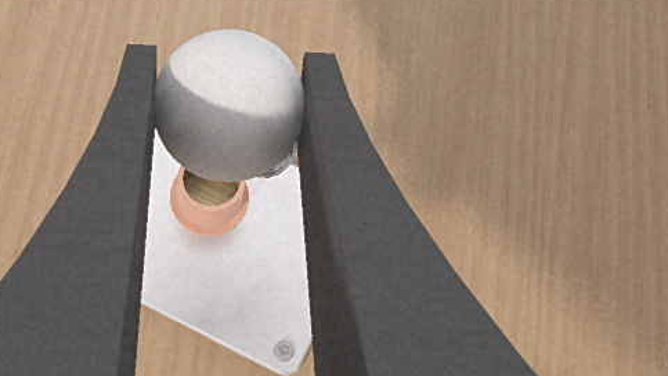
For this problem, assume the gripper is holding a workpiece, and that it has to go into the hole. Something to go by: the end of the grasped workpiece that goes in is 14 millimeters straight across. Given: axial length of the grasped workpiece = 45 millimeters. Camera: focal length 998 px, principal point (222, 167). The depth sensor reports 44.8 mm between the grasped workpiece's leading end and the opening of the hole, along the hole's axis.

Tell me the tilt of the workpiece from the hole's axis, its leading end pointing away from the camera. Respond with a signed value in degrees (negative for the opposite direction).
8.8
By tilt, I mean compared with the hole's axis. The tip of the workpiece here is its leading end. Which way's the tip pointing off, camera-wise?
Away from the camera.
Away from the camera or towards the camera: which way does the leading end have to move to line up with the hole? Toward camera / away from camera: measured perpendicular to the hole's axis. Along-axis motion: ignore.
away
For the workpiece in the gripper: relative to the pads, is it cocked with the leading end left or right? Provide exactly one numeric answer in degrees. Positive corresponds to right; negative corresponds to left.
18.0
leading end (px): (266, 147)
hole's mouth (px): (211, 178)
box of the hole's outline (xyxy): [182, 151, 240, 206]
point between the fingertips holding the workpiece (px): (228, 84)
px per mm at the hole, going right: 3.9
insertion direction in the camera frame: [-0.05, 0.33, 0.94]
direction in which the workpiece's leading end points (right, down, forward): [0.27, 0.23, 0.94]
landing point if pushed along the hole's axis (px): (251, 208)
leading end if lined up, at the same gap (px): (218, 112)
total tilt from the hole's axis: 19.0°
